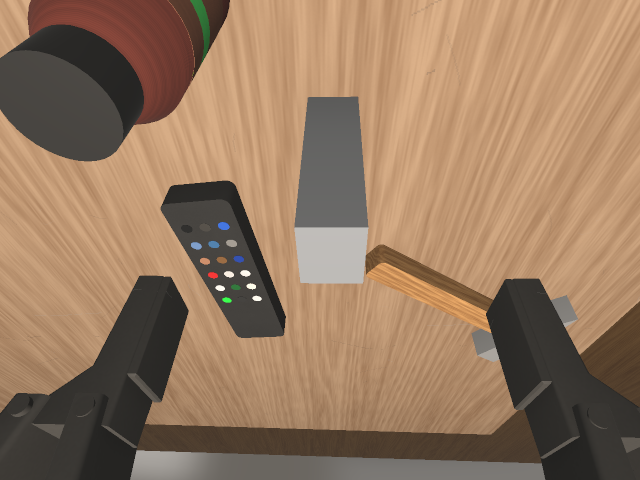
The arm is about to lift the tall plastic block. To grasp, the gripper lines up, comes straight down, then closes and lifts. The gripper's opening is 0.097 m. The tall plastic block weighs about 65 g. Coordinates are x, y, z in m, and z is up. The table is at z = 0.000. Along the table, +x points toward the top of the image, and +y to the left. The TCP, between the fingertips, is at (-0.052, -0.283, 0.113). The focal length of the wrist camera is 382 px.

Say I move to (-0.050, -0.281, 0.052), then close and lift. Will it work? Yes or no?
Yes
